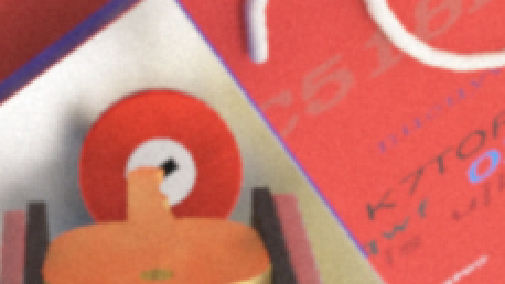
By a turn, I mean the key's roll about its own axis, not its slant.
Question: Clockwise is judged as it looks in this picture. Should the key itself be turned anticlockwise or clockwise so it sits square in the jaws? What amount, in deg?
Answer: 0°

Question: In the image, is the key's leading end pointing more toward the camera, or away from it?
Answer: away
